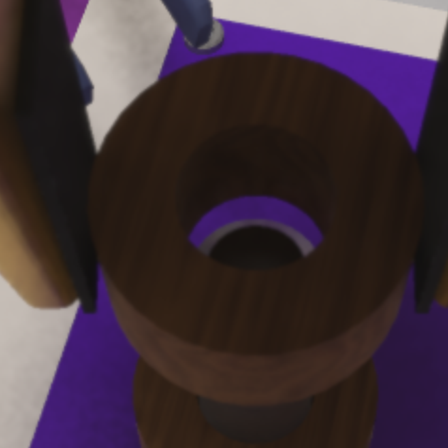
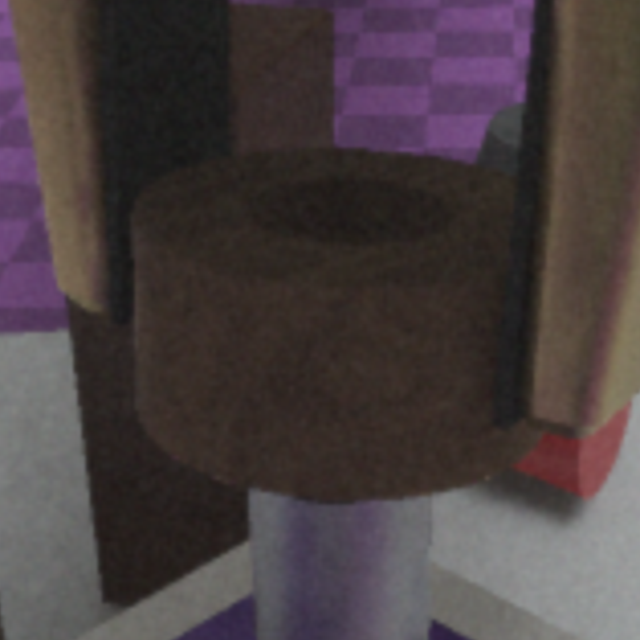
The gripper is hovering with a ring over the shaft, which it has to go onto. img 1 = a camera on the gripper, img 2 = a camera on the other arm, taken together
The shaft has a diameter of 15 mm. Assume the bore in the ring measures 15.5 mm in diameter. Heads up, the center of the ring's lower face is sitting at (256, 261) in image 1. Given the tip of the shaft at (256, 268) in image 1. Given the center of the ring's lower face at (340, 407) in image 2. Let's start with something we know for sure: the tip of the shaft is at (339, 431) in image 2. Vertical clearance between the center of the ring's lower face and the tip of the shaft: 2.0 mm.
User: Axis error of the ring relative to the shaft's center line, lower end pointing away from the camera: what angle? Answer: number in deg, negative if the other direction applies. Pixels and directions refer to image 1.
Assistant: 6

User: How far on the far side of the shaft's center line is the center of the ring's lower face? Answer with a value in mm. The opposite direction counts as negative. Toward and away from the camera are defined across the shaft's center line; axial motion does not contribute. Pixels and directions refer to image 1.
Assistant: 0
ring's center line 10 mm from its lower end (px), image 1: (256, 221)
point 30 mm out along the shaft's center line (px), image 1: (256, 102)
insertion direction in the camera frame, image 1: [0.00, 0.49, 0.87]
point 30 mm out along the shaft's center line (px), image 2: (333, 50)
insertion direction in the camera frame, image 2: [0.05, 0.80, 0.60]
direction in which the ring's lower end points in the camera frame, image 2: [-0.01, 0.85, 0.52]
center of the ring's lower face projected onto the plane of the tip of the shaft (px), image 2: (340, 430)
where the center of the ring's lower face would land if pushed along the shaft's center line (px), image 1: (255, 270)

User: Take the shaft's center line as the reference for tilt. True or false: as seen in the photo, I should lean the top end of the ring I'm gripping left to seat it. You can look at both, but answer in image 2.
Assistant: True

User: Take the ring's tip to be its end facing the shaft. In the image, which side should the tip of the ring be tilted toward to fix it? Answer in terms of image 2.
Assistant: Right
